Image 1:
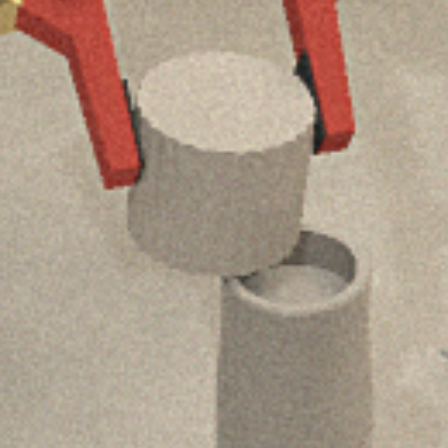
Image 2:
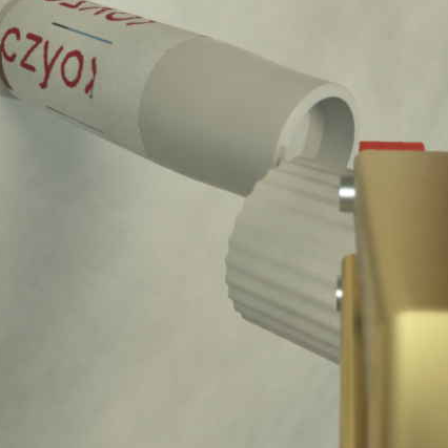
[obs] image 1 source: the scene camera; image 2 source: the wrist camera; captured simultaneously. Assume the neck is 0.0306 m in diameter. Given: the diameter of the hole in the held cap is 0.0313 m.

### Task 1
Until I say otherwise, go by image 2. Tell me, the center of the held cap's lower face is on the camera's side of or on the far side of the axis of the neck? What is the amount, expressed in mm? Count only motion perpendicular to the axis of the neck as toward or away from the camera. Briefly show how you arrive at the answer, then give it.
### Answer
Image 2: leading end at (286, 241), neck at (320, 153)
Image 1: leading end at (213, 225), neck at (295, 266)
Let g be the gap along the axis, d the offset away from image 2's camera, and s the offset downward in image 2
s ≈ 19.8 mm
In image 2 it looks -0.2 mm out along the axis: 0.84 g + 0.53 d - 0.04 s = -0.2
In image 1 it looks 8.5 mm out along the axis: 0.8 g - 0.55 d + 0.24 s = 8.5
Solving: g = 2.6 mm, d = -3.0 mm
=> camera's side, 3.0 mm
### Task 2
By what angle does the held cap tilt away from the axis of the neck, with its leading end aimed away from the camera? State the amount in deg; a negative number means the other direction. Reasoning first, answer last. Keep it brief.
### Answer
If it were straight, the held cap would be seen about 58° from end-on
It's seen about 55° from end-on
Its rear end leans 58 - 55 = 3° towards the camera, so its leading end points away from the camera
=> 3
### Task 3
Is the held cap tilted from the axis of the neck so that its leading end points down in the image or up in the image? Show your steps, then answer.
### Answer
Leading end at (286, 241)
10 mm back along its center line: (325, 255)
If it were straight, that would be at (324, 259)
The difference has a component of 4.2 px up in the image
At about 5.03 px/mm, that's 4.2 / 5.03 = 0.8 mm
Its rear end leans asin(0.8 / 10) = 5° that way, so its leading end points down in the image
=> down
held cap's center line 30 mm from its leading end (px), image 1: (225, 101)
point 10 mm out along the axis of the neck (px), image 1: (296, 226)
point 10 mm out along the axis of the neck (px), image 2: (359, 168)
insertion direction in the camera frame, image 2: [-0.79, -0.32, 0.52]
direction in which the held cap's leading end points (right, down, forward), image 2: [-0.80, -0.23, 0.56]
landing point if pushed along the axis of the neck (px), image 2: (276, 236)
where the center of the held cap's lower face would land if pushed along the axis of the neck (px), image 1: (213, 235)
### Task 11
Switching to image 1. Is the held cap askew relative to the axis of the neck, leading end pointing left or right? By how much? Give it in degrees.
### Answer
left, 5°
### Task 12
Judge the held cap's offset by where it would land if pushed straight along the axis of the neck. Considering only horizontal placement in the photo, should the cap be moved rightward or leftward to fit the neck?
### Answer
It should be moved rightward.
